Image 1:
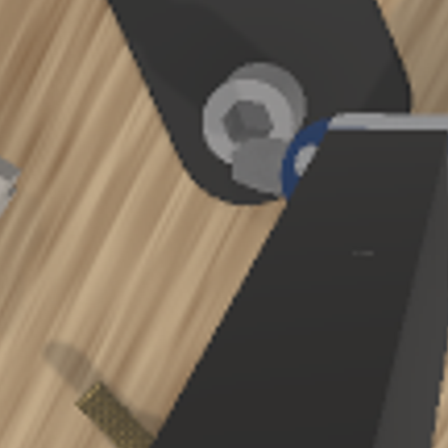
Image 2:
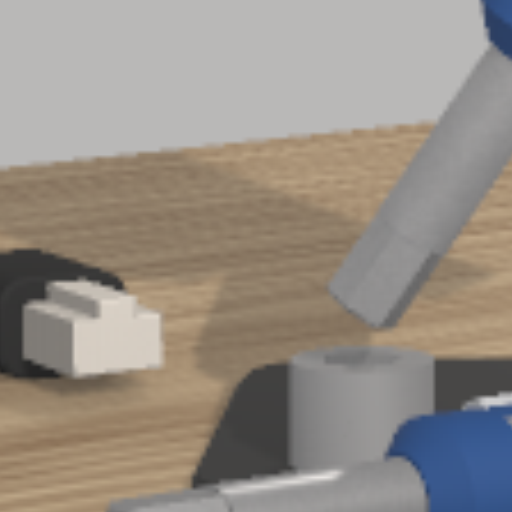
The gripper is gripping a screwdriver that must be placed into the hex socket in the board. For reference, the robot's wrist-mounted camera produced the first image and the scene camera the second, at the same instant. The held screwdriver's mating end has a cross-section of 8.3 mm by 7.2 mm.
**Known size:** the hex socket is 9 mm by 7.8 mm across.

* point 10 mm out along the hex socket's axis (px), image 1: [234, 141]
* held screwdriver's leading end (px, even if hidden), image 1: [252, 162]
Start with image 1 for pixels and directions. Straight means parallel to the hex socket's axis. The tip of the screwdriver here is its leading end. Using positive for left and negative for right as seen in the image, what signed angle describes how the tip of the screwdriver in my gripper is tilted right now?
31.5°
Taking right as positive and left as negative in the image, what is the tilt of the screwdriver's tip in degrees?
-31.5°
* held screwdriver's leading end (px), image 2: [357, 312]
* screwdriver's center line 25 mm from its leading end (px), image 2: [493, 112]
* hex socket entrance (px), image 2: [361, 359]
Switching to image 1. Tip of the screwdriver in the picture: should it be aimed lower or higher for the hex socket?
higher
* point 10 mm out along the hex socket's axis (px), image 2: [360, 264]
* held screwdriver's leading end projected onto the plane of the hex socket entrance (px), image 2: [357, 368]
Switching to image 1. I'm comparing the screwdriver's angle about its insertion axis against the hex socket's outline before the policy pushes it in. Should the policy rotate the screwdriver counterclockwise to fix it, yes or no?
Yes.
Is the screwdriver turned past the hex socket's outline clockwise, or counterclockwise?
clockwise
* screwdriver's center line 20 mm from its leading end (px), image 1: [296, 168]
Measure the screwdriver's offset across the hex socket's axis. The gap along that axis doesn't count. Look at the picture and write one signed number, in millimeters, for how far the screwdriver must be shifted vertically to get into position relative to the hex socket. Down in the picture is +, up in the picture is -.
-5 mm
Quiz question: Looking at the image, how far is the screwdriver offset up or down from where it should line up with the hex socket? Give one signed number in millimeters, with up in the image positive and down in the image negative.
-5 mm
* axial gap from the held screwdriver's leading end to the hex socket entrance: 6 mm
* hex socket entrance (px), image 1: [248, 123]
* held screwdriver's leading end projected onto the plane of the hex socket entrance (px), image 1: [259, 151]
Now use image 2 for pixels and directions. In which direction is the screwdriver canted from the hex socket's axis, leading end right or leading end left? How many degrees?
left, 34.5°
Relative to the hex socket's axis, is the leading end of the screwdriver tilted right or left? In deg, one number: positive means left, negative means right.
34.5
